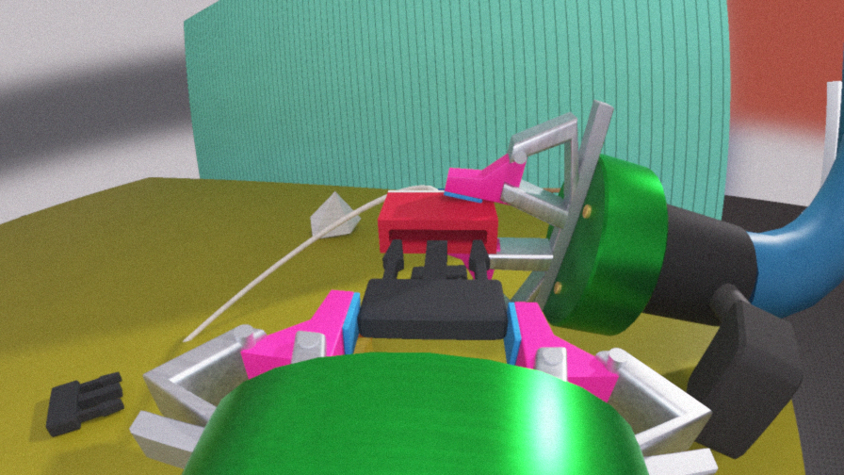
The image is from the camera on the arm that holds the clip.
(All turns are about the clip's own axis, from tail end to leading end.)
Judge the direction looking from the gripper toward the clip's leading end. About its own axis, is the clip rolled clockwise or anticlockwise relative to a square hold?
Anticlockwise

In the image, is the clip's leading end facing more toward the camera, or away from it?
Away

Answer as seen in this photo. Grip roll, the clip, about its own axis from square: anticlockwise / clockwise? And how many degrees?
4° anticlockwise

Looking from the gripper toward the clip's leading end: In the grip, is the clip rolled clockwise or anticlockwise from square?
Anticlockwise

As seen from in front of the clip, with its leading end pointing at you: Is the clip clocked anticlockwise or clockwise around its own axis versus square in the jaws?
Clockwise
